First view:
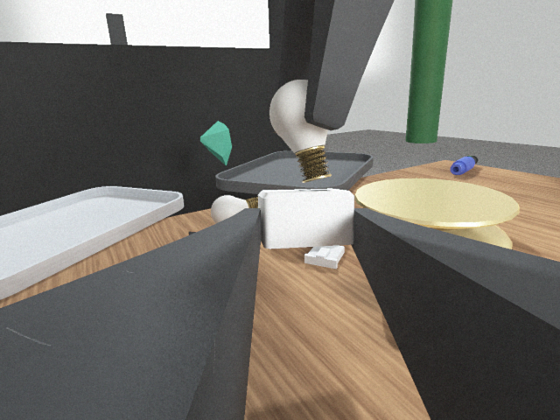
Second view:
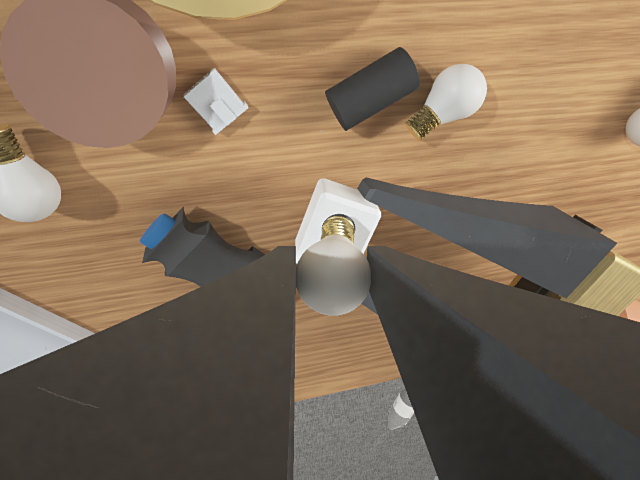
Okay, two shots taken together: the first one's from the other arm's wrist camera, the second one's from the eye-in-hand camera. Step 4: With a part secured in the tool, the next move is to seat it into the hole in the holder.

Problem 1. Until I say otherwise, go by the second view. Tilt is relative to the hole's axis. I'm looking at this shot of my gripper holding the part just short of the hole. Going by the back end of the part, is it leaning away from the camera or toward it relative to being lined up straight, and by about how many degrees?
Away from the camera, 8°

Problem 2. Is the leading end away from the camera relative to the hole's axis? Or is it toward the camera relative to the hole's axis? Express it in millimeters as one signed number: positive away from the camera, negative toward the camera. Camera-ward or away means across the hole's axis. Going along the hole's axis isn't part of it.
-2.1

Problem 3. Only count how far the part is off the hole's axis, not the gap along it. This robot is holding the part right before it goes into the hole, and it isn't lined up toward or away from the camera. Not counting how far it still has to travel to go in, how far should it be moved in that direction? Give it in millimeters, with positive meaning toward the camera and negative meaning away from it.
-2.1 mm

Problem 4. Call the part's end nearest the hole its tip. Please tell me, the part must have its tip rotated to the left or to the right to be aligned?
To the left.

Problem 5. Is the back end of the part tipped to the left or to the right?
left
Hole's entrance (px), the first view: [313, 190]
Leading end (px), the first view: [316, 179]
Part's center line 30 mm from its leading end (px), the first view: [298, 103]
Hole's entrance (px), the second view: [338, 229]
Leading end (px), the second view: [338, 228]
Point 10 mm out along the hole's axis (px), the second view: [341, 241]
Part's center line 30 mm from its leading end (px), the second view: [332, 284]
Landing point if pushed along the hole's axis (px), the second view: [337, 224]
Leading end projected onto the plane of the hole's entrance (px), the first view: [316, 190]

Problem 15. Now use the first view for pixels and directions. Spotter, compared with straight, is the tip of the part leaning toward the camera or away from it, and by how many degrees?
Toward the camera, 2°

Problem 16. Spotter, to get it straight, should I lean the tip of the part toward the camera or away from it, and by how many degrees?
Away from the camera, 2°
